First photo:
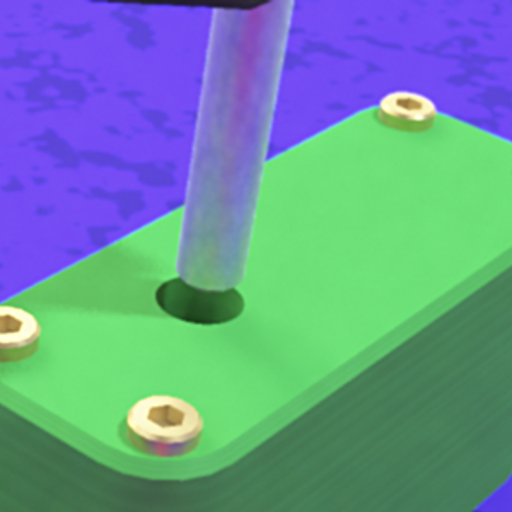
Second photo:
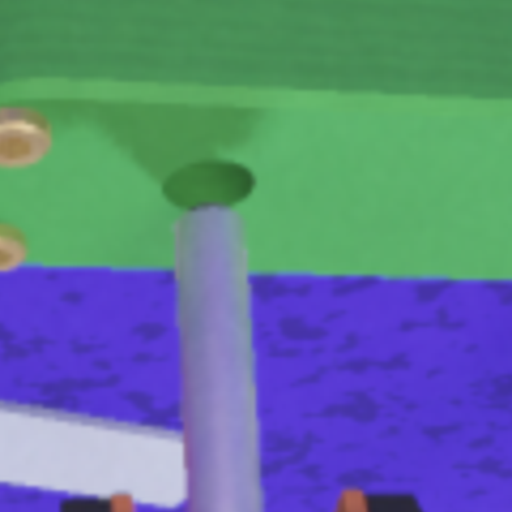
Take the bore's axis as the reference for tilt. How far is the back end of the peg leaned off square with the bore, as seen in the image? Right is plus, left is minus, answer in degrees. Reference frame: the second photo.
-2°
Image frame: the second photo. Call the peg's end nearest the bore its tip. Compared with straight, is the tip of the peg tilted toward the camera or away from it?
The tip is tilted 2° toward the camera.
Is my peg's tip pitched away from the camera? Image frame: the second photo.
No.
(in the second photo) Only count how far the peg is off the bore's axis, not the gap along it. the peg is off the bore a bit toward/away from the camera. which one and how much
away, 0.6 mm
